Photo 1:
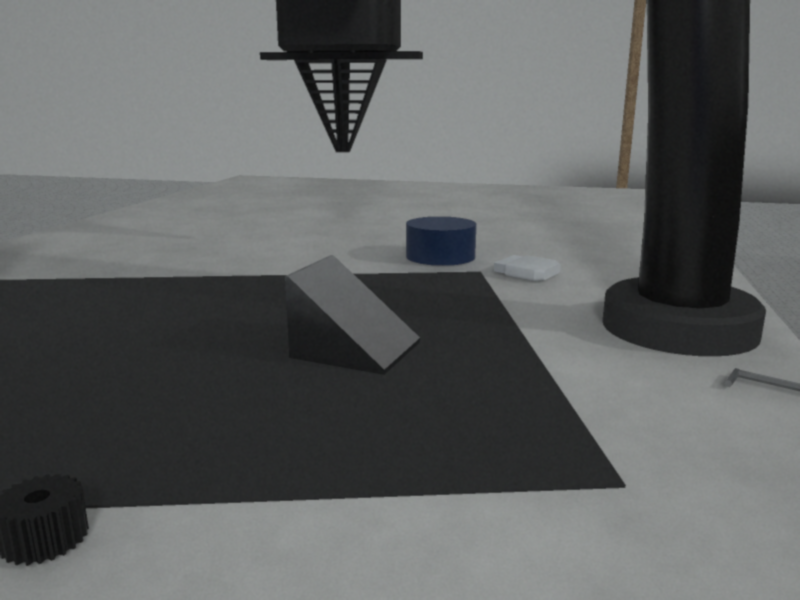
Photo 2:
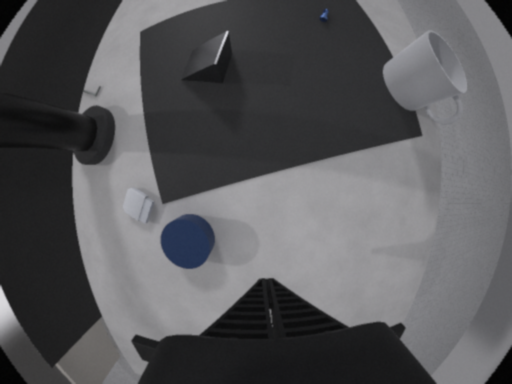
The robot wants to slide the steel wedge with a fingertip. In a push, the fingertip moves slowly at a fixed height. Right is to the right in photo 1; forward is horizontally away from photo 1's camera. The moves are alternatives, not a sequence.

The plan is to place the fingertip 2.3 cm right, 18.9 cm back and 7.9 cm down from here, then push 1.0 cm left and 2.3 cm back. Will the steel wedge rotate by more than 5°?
Yes.

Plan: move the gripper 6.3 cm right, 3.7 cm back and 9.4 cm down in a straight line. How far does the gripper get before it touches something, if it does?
About 8.4 cm

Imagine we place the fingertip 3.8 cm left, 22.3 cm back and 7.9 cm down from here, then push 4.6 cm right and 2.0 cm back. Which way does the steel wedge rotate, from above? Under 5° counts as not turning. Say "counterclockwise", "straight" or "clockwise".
counterclockwise

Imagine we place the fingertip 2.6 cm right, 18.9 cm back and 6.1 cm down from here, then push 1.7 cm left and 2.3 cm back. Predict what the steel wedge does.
It slides, and turns counterclockwise by about 20° (seen from above).

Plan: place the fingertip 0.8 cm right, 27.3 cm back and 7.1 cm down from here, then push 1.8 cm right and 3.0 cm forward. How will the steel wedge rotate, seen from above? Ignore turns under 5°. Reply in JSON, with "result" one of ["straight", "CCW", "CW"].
{"result": "CCW"}
